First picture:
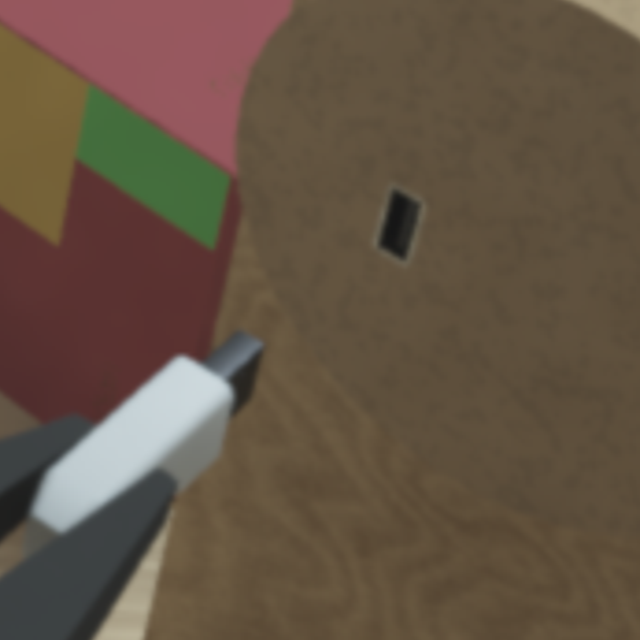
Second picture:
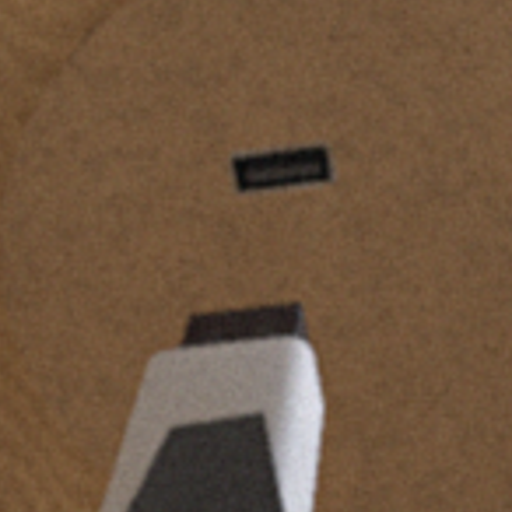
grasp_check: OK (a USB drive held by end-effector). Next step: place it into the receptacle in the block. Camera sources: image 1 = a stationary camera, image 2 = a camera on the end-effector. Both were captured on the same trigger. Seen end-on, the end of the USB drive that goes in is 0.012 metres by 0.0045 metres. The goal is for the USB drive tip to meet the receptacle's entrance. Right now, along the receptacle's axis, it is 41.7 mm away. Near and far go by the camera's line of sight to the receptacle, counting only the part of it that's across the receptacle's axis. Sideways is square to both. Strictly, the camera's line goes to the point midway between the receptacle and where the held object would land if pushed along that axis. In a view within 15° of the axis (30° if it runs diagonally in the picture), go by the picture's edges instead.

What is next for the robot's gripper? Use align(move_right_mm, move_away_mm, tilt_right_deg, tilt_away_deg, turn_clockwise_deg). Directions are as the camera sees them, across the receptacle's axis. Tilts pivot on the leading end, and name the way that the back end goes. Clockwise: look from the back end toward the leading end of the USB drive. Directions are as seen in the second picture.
align(0.1, -0.3, 0, 0, 0)
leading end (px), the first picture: [245, 364]
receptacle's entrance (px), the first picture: [399, 225]
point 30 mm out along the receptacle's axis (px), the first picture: [289, 322]
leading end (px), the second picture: [248, 325]
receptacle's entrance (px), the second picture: [281, 168]
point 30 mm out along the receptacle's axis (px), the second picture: [260, 272]
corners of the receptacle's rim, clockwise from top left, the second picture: [230, 157], [326, 144], [333, 180], [237, 193]
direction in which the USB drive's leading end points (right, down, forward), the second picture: [0.08, -0.55, 0.83]
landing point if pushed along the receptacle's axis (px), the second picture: [280, 170]
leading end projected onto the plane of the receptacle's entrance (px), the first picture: [400, 226]
